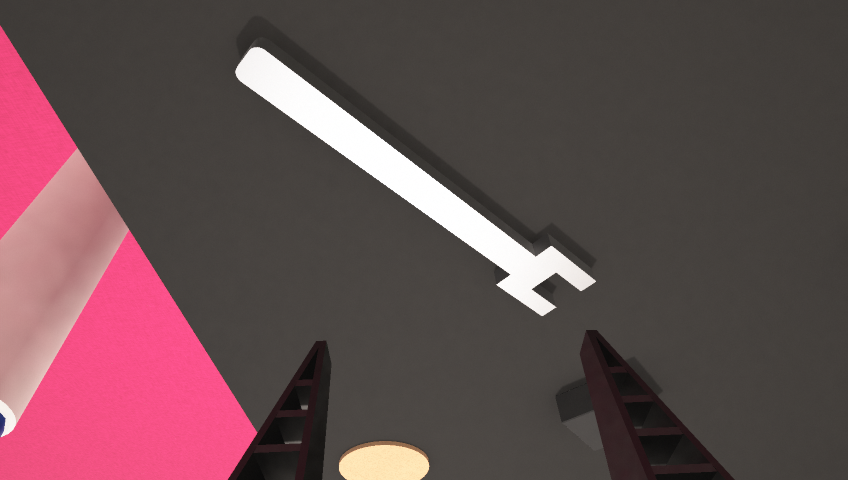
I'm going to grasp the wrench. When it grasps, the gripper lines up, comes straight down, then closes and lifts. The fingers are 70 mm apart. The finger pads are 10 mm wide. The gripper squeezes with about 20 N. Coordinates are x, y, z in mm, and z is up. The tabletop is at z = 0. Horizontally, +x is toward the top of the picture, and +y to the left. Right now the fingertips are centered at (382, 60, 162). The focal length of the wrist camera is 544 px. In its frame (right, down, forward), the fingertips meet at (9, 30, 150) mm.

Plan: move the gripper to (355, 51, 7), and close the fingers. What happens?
A finger hits the wrench on the way in.

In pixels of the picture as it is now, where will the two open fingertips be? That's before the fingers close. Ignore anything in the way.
(379, 143) and (512, 139)

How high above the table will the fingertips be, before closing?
7 mm

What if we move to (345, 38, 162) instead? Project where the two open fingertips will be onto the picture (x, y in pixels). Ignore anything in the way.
(410, 422) and (627, 412)

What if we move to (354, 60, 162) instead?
(339, 409) and (565, 399)

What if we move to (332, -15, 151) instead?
(560, 410) and (756, 402)

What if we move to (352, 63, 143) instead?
(333, 363) and (541, 354)

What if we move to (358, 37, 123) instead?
(411, 305) and (605, 297)

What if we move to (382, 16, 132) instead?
(474, 273) and (693, 264)

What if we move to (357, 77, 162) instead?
(281, 404) and (511, 394)

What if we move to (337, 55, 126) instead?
(362, 348) and (546, 341)
